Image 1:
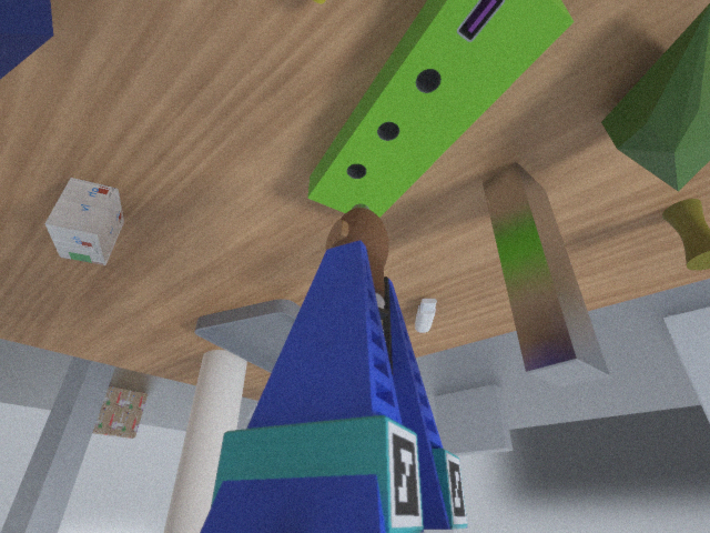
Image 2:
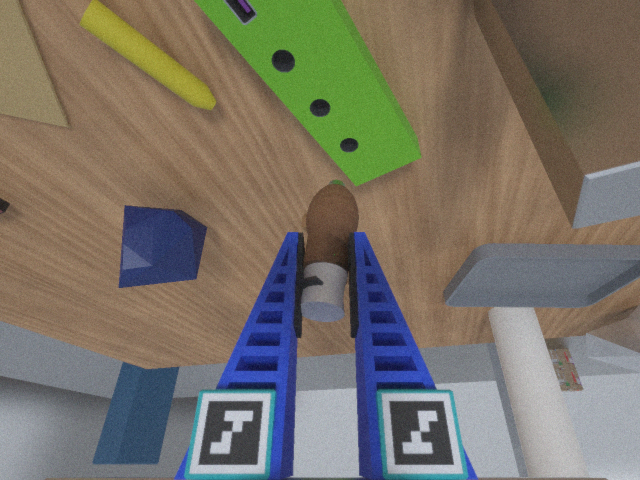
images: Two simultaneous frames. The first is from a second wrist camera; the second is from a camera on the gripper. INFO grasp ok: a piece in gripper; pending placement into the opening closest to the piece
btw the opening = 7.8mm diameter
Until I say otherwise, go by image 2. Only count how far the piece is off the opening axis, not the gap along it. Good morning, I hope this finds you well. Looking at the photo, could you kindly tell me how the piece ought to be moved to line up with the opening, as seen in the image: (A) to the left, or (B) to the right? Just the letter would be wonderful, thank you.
B

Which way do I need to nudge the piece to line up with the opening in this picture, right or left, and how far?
Right, 6 mm

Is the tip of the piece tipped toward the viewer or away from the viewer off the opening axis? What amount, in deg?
3° away

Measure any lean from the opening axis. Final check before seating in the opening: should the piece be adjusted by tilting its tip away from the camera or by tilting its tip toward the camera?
It should be adjusted by tilting its tip 3° toward the camera.

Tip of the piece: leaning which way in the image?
Right

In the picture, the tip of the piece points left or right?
right

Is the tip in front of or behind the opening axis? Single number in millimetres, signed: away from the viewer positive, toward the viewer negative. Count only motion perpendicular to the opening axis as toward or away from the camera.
-5

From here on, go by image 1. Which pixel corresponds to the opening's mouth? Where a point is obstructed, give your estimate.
(356, 171)

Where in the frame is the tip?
(360, 210)

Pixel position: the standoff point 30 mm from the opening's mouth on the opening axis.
(356, 227)

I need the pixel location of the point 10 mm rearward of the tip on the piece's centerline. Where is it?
(360, 230)

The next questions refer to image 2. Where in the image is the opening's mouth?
(349, 145)

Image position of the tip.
(336, 185)

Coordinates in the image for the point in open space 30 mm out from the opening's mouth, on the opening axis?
(351, 196)

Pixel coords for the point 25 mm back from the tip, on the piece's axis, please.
(330, 236)

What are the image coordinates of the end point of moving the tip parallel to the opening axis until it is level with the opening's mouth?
(335, 137)

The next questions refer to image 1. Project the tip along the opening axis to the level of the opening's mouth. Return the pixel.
(360, 157)
